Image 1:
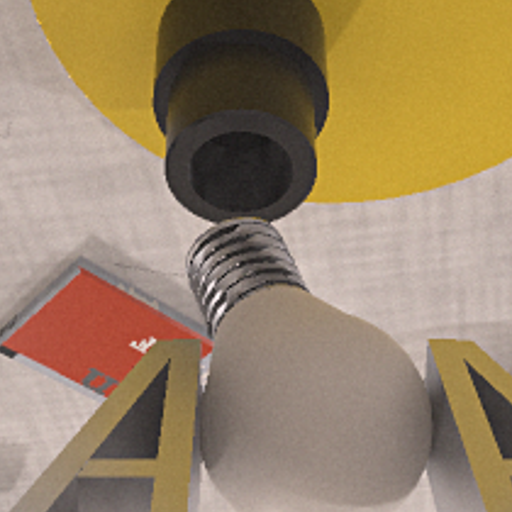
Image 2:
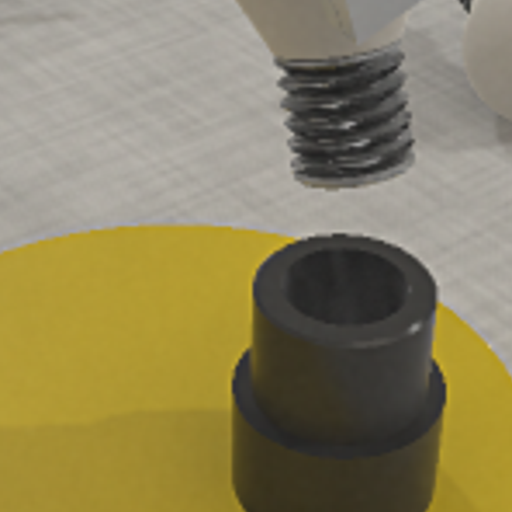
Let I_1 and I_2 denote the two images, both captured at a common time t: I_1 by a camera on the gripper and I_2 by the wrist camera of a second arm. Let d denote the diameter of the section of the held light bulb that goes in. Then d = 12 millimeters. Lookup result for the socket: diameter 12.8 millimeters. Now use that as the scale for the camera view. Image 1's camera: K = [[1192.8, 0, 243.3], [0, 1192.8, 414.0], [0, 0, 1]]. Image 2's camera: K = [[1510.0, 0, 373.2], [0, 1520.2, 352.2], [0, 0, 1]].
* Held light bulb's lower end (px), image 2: [354, 169]
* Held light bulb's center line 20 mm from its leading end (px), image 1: [293, 381]
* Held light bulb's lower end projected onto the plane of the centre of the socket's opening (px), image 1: [233, 170]
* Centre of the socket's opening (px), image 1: [240, 173]
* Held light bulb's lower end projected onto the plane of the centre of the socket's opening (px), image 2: [347, 291]

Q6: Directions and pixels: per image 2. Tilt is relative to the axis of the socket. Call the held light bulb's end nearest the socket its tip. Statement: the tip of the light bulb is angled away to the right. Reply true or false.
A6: true

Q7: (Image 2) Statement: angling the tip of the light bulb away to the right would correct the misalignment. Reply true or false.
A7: false
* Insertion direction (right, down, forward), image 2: [-0.06, 0.77, 0.63]
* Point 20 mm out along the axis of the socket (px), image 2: [356, 110]
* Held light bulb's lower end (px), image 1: [232, 254]

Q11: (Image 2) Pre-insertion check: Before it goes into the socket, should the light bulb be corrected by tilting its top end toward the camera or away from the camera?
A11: Its top end should be tilted 15.3° toward the camera.
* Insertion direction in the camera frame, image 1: [0.00, -0.79, 0.61]
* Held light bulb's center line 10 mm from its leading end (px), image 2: [340, 64]
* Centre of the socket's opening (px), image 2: [345, 285]
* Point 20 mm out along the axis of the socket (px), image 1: [240, 293]
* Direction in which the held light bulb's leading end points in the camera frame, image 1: [-0.32, -0.74, 0.59]

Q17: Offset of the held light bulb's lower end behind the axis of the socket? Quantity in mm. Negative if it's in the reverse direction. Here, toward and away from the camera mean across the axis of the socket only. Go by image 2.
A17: -1
